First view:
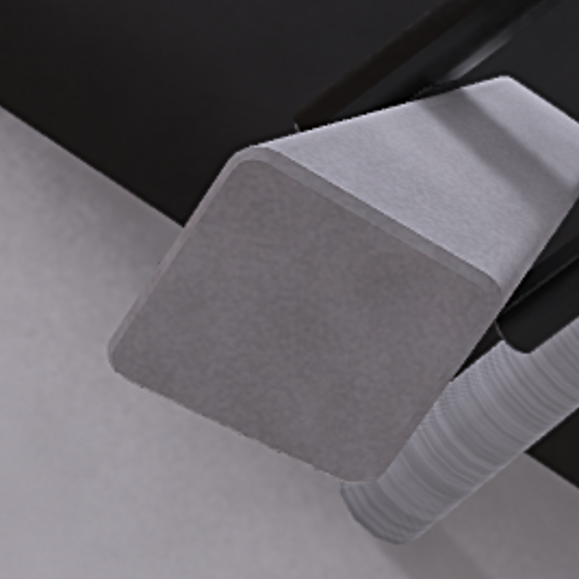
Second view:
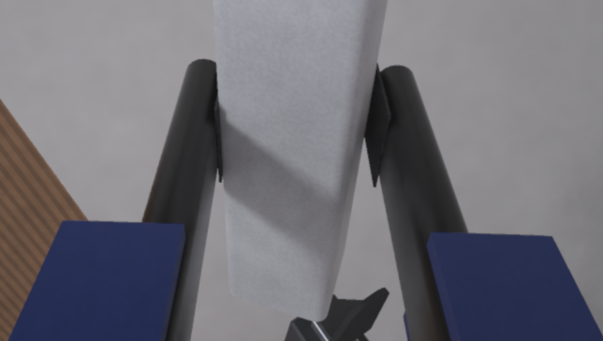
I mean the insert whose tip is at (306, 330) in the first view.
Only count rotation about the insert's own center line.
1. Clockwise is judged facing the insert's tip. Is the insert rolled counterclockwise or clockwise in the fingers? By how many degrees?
counterclockwise, 17 degrees
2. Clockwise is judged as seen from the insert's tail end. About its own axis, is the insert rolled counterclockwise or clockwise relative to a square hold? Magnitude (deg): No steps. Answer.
clockwise, 17 degrees
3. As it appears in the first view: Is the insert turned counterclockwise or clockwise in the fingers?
counterclockwise
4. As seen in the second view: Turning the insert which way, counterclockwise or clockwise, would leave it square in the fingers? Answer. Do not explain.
counterclockwise
